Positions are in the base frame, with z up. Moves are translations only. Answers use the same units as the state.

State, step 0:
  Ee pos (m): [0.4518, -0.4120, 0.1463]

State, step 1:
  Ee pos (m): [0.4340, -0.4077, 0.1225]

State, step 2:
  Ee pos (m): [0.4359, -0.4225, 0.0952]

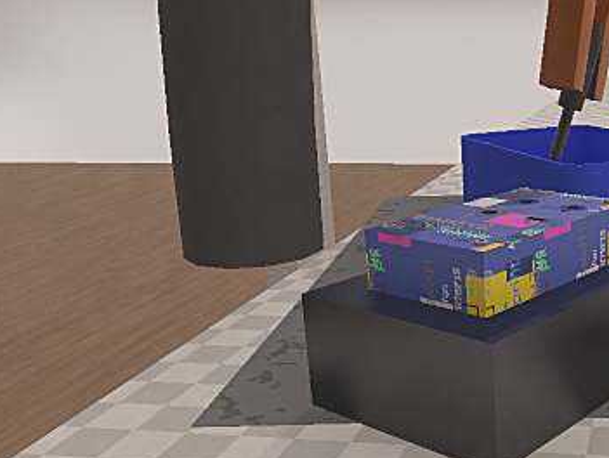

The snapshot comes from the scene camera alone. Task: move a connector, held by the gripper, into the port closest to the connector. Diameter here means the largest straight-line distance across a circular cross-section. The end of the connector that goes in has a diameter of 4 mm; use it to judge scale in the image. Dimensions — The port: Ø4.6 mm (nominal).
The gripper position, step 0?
[0.4518, -0.4120, 0.1463]
